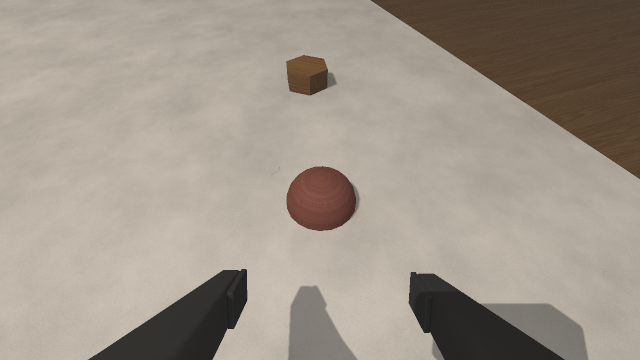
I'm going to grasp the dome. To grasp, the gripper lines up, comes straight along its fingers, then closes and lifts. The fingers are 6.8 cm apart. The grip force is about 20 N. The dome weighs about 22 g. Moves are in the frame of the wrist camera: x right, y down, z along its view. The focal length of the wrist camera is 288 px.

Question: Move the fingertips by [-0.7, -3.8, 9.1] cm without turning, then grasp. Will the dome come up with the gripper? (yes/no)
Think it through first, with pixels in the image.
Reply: Open fingertips: [269, 187] and [362, 189]
Their height above the table: 1.0 cm
Way in: clear.
The fingers overlap it by 2.2 cm from their tips.
Width at the pads: 5.0 cm
Once gripped, the pads press on it about 15° from head-on.
Weight: about 22 g
Center of mass: [321, 192]
The pads can hold that.
Answer: yes
